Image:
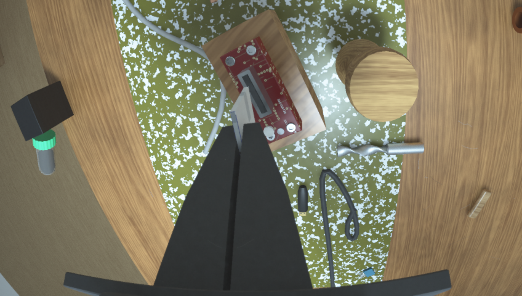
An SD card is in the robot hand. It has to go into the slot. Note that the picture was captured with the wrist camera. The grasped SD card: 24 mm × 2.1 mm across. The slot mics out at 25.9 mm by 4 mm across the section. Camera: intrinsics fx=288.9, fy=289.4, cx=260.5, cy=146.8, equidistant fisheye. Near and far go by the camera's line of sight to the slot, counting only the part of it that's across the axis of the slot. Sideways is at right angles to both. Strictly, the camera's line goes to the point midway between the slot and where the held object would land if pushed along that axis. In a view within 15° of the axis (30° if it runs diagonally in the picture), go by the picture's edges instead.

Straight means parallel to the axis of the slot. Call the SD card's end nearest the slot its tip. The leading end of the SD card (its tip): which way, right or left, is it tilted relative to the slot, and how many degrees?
Left, 2°
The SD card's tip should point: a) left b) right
b
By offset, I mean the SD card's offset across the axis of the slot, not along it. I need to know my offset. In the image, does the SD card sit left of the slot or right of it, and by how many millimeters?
Right of it, 2.2 mm
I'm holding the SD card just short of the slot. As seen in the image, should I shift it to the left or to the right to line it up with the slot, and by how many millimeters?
To the left, 2.2 mm
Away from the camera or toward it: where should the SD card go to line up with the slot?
Away from it
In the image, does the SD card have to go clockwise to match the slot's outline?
No.
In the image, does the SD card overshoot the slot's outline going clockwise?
Yes.
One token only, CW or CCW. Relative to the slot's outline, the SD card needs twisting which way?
CCW
